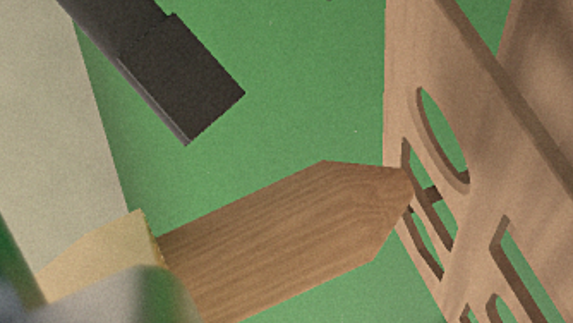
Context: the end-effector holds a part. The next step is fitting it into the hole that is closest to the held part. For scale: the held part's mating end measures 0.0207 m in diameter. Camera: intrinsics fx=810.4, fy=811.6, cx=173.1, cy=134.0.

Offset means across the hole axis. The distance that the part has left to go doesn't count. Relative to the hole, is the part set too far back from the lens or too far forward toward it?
Too far forward toward the lens, 5.0 mm.
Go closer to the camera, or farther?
Farther.
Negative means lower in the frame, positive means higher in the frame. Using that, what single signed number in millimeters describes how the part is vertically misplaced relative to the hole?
-5.1 mm
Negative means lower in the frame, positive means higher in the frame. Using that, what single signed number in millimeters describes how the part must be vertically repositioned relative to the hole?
+5.1 mm
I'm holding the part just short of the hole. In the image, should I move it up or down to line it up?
up
